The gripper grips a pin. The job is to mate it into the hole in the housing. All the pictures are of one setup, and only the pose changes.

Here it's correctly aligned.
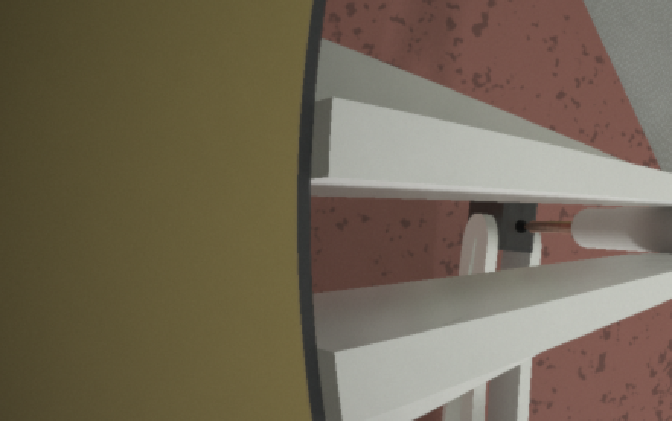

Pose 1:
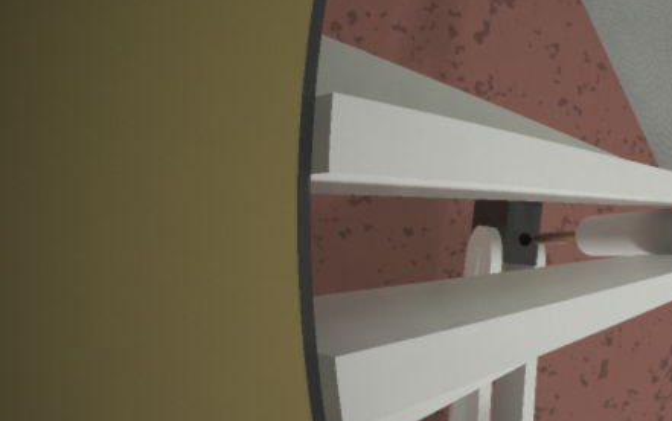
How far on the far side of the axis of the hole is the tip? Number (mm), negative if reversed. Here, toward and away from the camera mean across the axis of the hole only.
1.5

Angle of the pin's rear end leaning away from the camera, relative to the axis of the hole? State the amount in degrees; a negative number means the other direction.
-2

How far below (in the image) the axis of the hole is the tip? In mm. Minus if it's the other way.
-0.2

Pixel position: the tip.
(532, 239)

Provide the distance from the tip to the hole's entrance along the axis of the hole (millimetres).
2.0 mm

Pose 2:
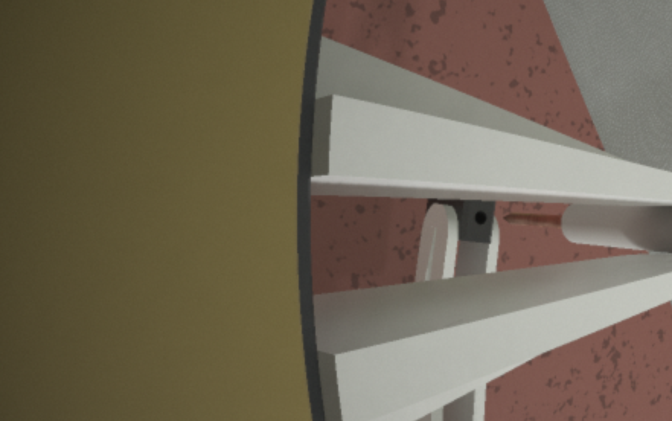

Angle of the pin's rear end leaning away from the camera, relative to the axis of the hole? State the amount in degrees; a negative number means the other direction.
0

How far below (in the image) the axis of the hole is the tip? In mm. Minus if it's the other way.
-0.5

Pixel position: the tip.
(503, 217)

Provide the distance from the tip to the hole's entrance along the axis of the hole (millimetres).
15.1 mm

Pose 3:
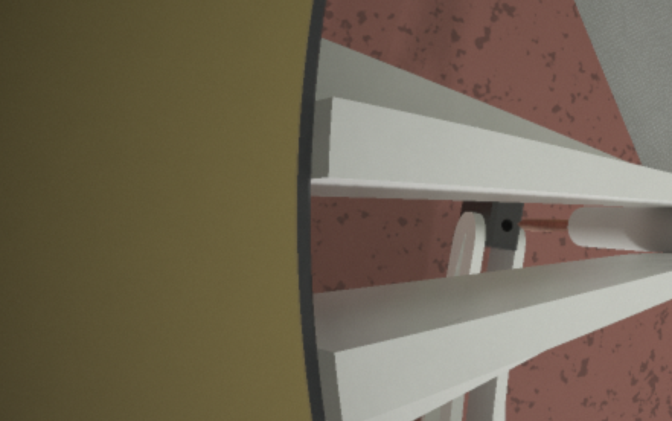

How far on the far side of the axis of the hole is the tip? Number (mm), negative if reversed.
-5.5

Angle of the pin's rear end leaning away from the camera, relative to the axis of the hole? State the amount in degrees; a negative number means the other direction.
2

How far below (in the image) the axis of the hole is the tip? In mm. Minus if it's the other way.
-0.4

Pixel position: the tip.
(517, 224)

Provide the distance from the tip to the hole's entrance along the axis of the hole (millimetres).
19.7 mm

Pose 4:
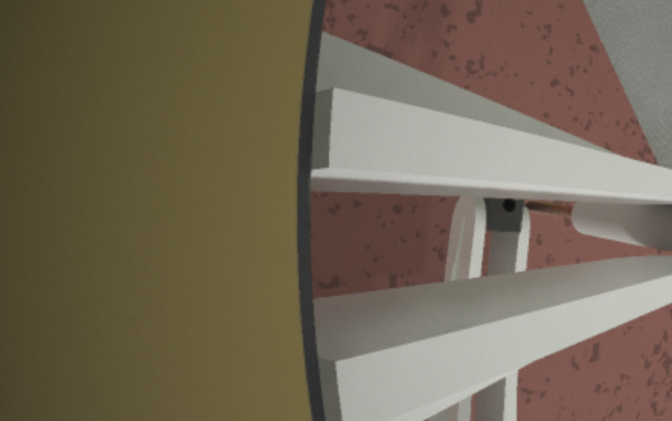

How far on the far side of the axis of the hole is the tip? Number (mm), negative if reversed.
3.6

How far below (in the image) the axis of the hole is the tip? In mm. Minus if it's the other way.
0.2

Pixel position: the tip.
(524, 205)

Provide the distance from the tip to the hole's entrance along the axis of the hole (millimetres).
3.7 mm

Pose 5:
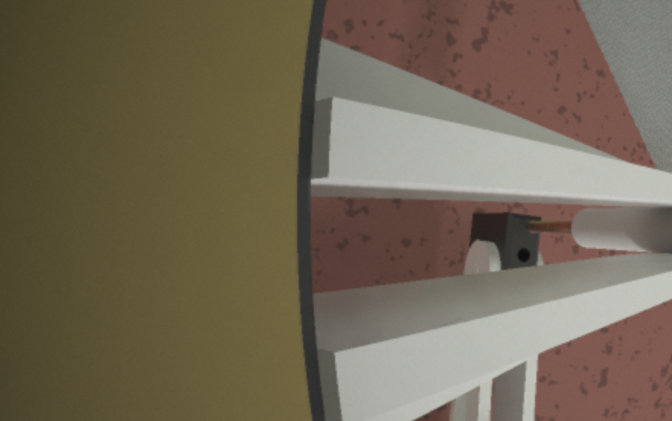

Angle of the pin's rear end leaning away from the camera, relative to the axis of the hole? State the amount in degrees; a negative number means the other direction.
0

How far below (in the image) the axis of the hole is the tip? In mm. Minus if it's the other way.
-9.1

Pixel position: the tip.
(524, 226)

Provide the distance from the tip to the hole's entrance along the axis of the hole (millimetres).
0.1 mm
